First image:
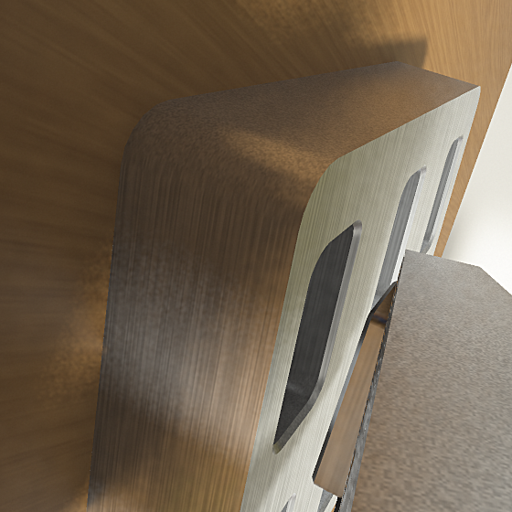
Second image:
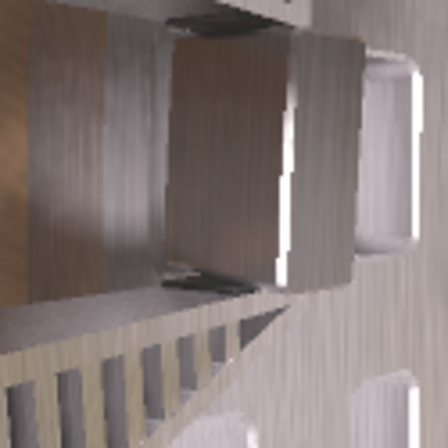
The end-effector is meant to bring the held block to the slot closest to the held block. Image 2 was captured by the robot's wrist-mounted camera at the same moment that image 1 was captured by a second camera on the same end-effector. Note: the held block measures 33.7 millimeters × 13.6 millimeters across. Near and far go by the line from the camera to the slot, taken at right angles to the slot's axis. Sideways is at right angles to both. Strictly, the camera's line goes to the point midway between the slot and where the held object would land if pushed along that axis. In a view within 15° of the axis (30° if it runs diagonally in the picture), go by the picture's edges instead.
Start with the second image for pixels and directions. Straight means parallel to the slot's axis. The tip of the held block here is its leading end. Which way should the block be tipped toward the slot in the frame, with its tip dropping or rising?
dropping
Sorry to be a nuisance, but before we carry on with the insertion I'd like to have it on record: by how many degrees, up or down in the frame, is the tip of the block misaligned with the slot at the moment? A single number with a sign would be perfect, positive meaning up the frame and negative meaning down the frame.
+4°
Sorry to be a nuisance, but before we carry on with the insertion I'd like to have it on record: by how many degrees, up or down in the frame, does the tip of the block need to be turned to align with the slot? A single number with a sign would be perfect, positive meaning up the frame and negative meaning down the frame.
-4°
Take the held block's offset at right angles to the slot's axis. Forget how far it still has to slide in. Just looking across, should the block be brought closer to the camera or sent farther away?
farther away
